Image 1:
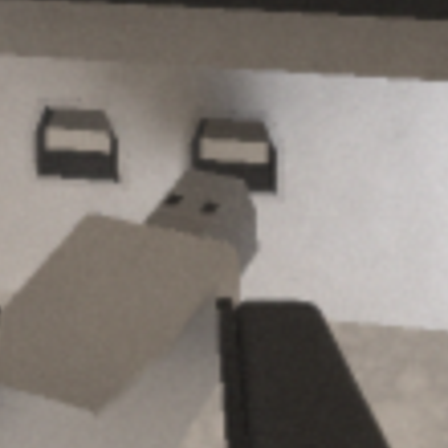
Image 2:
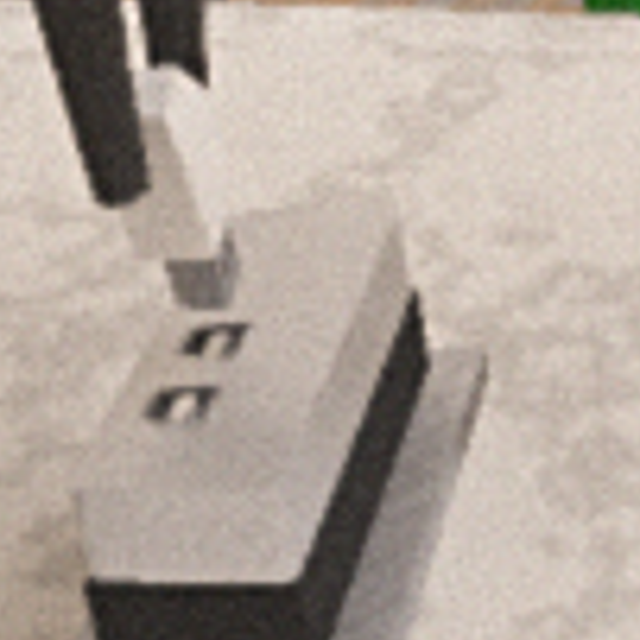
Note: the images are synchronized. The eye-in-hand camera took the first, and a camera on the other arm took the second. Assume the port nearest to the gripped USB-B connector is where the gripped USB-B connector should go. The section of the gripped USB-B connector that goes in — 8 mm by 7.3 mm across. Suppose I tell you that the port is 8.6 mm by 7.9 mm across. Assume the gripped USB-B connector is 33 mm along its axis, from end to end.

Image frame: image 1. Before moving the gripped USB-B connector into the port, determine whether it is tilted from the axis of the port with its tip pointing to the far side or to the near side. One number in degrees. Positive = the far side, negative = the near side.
-5

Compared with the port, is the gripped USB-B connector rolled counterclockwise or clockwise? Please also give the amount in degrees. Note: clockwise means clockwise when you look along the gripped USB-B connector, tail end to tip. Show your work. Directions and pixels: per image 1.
Across its tip, its midline runs from (178, 198) to (257, 215)
Matched to the port, that would run from (178, 197) to (257, 216)
So it's rolled about 1° counterclockwise
=> counterclockwise, 1°

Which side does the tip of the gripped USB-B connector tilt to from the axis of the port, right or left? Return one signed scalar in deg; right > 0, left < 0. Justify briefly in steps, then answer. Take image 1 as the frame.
Tip at (217, 206)
30 mm back along its center line: (65, 409)
If it were straight, that would be at (165, 421)
The difference has a component of 101.7 px left
At about 13.27 px/mm, that's 101.7 / 13.27 = 7.7 mm
Its tail end leans asin(7.7 / 30) = 15° that way, so its tip points right
=> 15

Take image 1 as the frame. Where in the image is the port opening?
(232, 155)

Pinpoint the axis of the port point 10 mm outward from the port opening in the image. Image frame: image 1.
(219, 209)

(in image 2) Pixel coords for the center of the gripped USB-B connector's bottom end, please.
(209, 290)

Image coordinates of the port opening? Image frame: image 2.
(214, 340)

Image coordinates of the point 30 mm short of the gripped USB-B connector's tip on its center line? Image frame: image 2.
(151, 112)

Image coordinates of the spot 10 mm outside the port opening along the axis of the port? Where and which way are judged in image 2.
(200, 274)

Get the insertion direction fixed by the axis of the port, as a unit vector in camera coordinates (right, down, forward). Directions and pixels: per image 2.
[0.16, 0.85, 0.50]

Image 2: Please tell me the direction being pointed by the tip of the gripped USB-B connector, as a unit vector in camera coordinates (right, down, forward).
[0.19, 0.68, 0.71]

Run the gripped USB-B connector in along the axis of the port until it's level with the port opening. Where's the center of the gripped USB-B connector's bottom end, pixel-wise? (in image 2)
(220, 342)

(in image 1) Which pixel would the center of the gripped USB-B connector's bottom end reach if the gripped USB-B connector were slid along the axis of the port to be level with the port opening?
(228, 163)

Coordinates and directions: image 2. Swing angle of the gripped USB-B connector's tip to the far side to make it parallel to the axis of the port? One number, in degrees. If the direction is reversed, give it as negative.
-15

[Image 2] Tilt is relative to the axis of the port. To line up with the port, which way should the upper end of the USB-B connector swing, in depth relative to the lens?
Away from the lens

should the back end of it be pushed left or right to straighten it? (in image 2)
right
